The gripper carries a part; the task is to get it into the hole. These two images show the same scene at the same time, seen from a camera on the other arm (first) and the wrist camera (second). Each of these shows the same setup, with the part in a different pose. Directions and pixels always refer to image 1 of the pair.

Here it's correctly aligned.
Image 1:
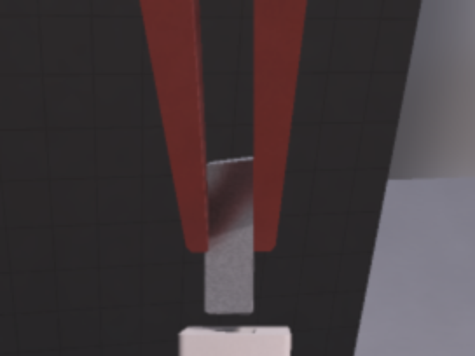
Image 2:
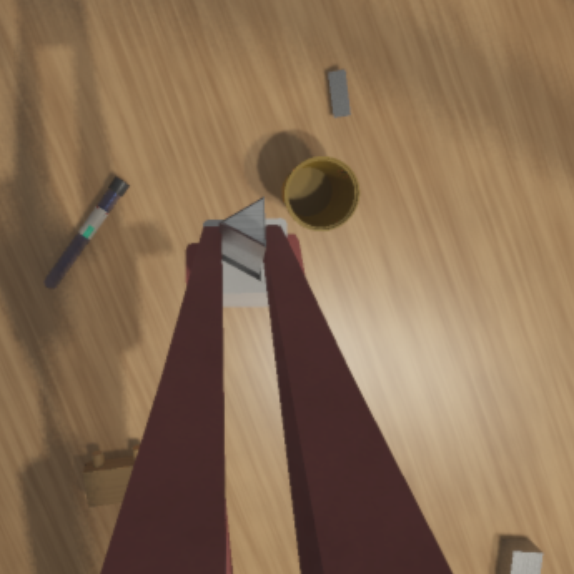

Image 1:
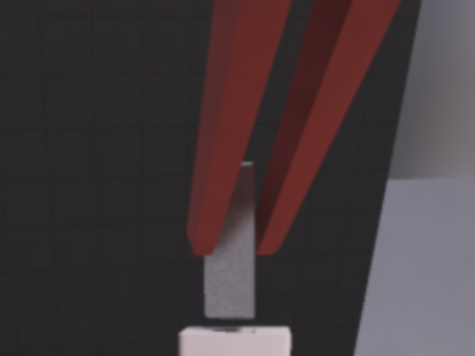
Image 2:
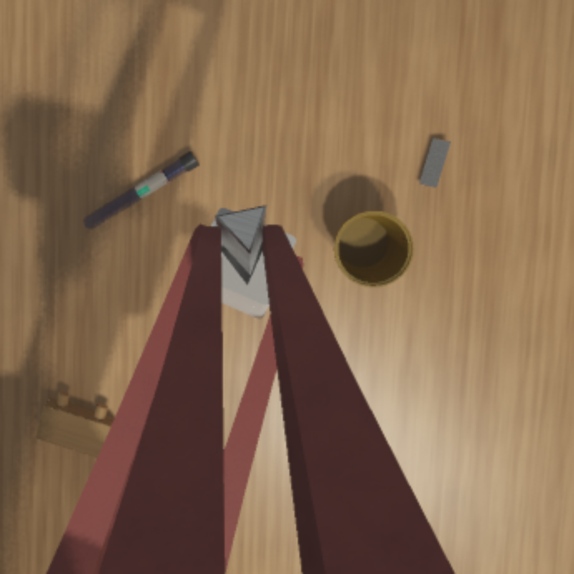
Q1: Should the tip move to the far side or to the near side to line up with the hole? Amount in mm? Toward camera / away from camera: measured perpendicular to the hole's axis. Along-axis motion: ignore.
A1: 0.6 mm to the near side
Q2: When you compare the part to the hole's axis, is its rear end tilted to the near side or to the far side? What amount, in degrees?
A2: 4° to the near side
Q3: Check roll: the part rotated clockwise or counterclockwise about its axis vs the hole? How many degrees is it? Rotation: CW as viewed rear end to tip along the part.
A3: 5° counterclockwise
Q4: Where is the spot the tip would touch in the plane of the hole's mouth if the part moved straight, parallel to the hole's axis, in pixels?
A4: (236, 330)

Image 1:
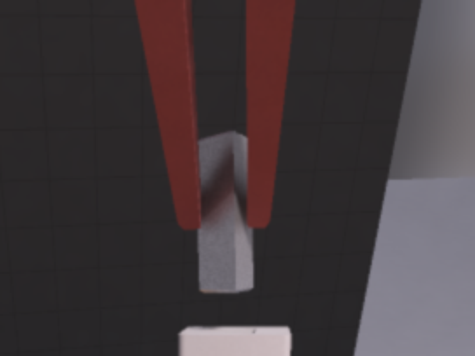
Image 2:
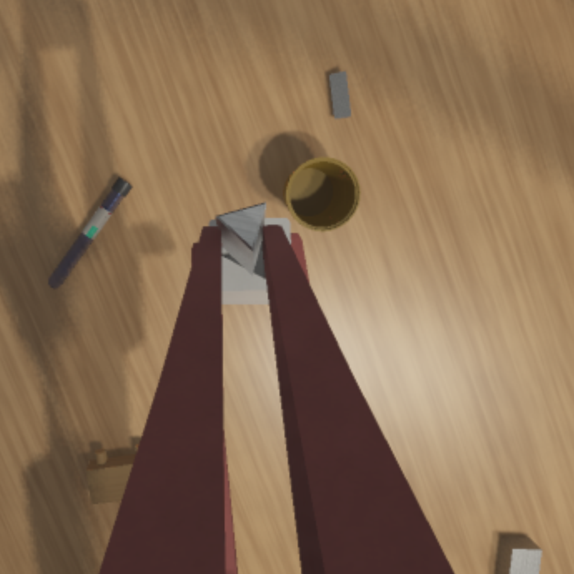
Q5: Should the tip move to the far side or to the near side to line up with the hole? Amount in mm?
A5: 1.1 mm to the far side
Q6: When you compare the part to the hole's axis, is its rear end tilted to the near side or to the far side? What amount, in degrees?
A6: 1° to the near side
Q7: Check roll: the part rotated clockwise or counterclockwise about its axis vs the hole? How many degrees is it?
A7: 16° clockwise
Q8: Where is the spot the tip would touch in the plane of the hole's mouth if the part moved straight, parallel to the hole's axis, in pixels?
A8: (229, 331)

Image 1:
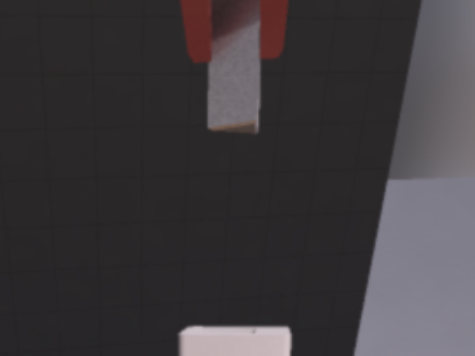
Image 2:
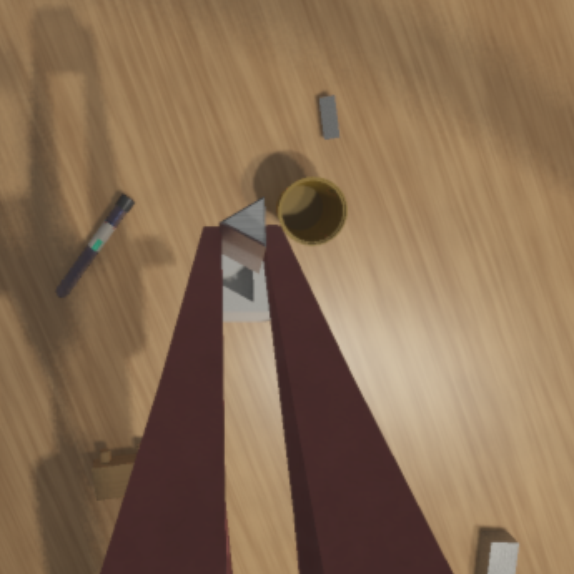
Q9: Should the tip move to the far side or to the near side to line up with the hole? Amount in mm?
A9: 0.0 mm
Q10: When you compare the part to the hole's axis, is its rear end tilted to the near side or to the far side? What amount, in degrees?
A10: 0°
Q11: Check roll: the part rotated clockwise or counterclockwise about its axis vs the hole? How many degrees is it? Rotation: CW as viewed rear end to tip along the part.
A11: 0°
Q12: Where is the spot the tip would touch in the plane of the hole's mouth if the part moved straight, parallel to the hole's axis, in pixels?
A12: (237, 330)
